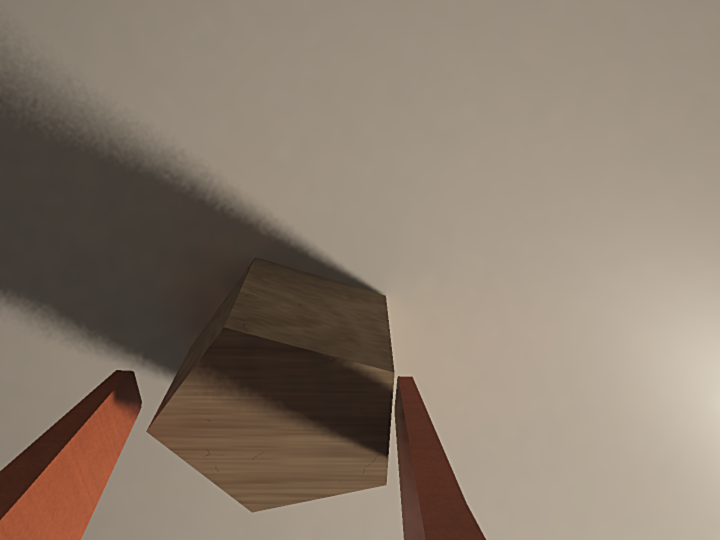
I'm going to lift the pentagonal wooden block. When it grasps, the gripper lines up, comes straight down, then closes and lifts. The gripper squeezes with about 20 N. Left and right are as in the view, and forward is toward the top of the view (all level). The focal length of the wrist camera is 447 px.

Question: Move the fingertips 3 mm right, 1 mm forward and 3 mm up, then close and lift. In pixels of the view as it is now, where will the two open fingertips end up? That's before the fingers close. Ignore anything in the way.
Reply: (143, 392) and (407, 397)

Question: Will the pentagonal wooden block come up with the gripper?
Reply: Yes.
